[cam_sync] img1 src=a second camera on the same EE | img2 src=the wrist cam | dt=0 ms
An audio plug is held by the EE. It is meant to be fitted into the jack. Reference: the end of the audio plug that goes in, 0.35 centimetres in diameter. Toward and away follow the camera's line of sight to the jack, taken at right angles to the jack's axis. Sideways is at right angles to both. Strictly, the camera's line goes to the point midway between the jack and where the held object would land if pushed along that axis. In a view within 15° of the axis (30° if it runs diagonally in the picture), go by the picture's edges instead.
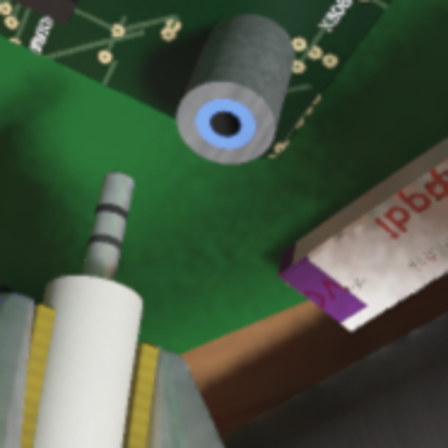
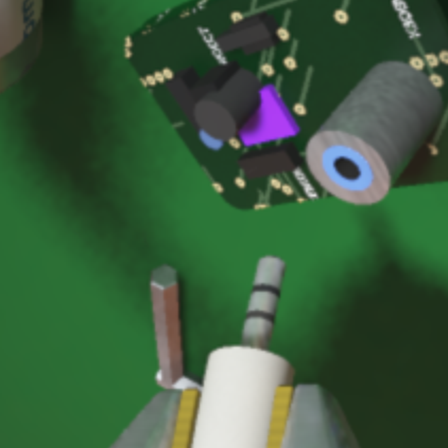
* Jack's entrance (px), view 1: [225, 124]
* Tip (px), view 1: [119, 177]
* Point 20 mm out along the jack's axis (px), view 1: [187, 244]
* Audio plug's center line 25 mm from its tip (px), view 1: [76, 402]
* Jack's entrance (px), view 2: [347, 168]
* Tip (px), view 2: [273, 260]
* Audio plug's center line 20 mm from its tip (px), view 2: [242, 414]
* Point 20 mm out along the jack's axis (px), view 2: [261, 287]
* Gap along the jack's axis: 10.4 mm
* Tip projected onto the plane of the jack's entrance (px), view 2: [314, 204]
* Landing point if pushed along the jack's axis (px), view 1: [143, 119]
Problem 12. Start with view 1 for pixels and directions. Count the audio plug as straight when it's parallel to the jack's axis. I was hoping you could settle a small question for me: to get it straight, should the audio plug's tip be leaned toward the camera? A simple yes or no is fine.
No
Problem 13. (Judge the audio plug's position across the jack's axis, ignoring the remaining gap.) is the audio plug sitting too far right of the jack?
no
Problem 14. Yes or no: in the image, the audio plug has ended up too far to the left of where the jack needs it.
Yes
